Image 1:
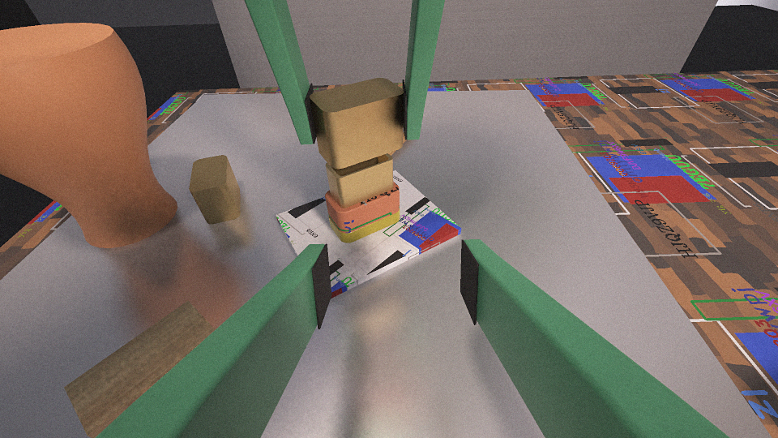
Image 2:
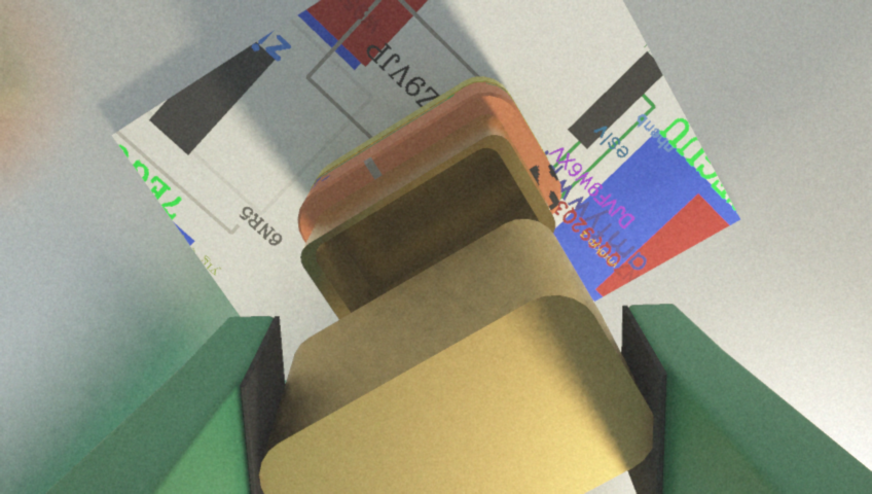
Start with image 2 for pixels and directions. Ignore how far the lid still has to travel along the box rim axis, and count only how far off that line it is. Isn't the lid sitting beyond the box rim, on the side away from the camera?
Yes

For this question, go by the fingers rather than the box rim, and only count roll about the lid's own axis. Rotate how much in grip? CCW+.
-29°

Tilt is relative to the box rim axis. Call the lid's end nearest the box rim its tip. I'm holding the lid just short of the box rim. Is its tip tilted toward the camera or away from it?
Toward the camera.

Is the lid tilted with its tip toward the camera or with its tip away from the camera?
It's tilted 2° with its tip toward the camera.

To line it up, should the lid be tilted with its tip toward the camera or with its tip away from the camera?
Tilt it 2° with its tip away from the camera.

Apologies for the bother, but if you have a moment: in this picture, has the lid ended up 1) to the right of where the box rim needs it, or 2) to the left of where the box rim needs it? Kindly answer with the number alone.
1

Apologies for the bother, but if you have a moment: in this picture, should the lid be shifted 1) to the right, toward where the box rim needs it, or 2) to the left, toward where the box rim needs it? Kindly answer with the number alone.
2
